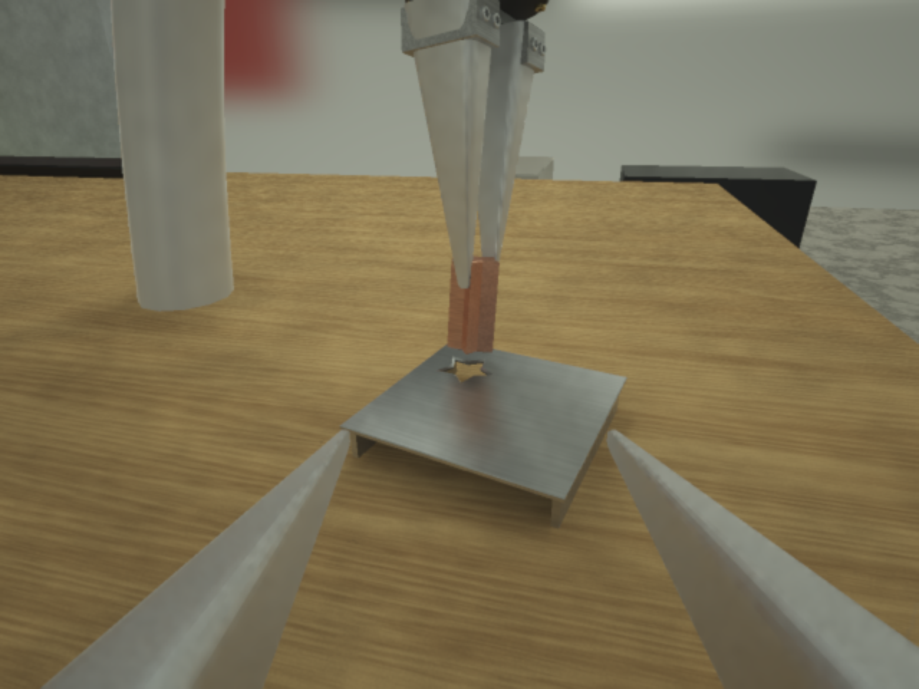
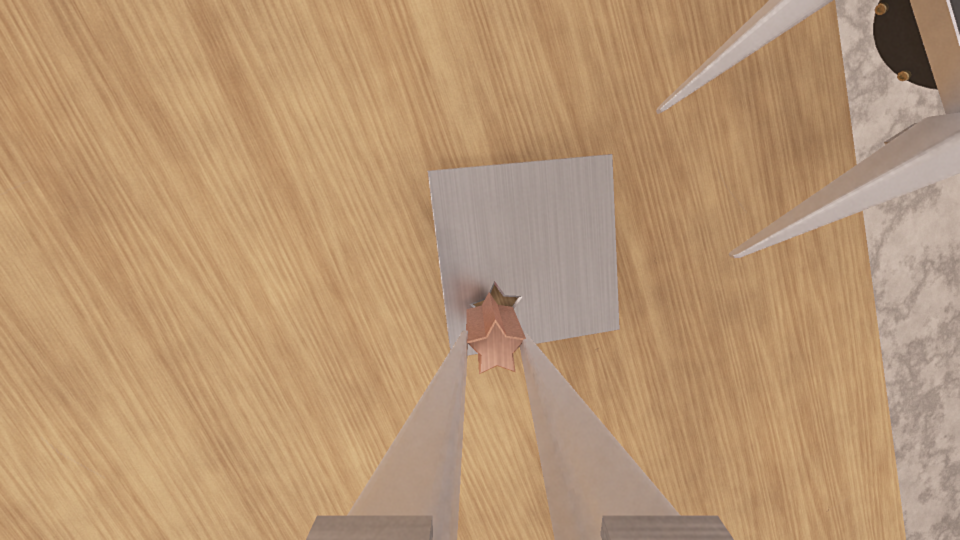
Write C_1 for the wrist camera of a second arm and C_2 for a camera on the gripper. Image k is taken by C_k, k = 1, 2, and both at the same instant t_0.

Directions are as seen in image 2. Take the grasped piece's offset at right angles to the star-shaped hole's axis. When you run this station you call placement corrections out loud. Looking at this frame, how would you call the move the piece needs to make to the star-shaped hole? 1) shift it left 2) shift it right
2

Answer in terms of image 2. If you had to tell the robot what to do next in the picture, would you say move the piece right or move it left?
I'd say move it right.

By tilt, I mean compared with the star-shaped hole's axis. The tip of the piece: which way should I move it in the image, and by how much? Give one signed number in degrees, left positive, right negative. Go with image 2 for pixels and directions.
8.6°

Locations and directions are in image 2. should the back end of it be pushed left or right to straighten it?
right

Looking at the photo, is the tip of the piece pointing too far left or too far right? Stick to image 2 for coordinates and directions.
It's pointing too far right.

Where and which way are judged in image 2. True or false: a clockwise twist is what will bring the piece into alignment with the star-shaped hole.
False
